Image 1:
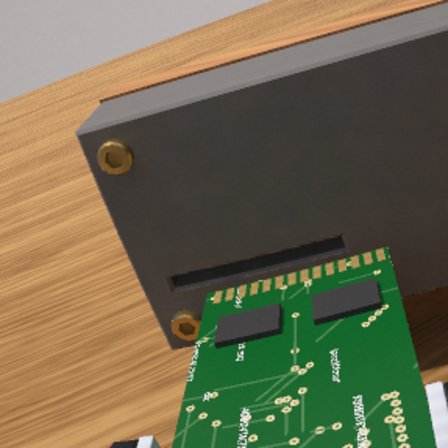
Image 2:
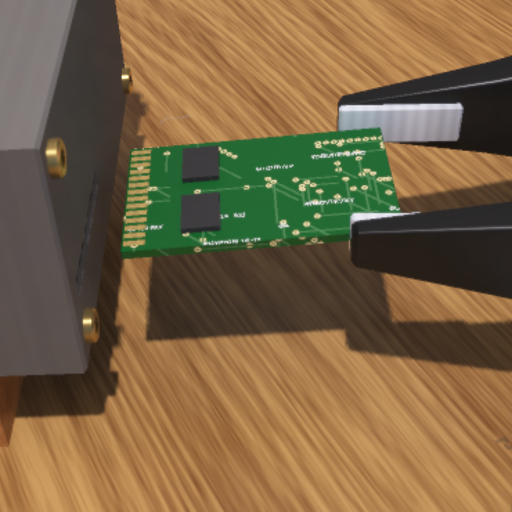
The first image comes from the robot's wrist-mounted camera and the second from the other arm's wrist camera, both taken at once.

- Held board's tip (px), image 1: [297, 275]
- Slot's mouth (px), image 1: [255, 265]
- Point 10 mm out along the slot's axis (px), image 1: [251, 298]
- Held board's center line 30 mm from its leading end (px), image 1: [296, 398]
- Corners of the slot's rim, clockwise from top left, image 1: [169, 278], [341, 237], [345, 249], [174, 289]
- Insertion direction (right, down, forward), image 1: [0.01, -0.26, 0.97]
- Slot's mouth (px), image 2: [88, 227]
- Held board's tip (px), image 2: [126, 201]
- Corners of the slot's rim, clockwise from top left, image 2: [95, 170], [97, 180], [79, 291], [77, 280]
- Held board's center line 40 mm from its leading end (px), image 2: [356, 181]
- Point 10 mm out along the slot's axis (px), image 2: [146, 224]
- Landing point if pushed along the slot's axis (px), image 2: [92, 202]
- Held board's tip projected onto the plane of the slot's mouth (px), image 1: [297, 256]
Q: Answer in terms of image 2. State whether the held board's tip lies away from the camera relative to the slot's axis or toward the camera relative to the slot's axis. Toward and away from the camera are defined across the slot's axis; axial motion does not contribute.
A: Away
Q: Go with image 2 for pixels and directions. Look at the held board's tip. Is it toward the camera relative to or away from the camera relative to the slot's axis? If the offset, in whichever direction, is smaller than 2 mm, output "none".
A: Away
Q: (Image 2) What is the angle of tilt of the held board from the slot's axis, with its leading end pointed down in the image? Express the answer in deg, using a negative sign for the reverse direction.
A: 2
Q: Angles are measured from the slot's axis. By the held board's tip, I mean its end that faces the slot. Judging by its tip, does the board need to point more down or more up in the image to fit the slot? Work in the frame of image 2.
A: up
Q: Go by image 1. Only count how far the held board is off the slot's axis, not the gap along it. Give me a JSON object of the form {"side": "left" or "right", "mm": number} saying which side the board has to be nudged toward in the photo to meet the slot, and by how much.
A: {"side": "left", "mm": 6.8}
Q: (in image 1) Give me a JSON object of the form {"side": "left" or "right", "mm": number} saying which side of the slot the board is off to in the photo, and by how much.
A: {"side": "right", "mm": 6.8}
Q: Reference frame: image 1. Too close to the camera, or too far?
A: Too close.
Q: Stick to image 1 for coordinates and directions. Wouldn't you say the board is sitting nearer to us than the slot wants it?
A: Yes
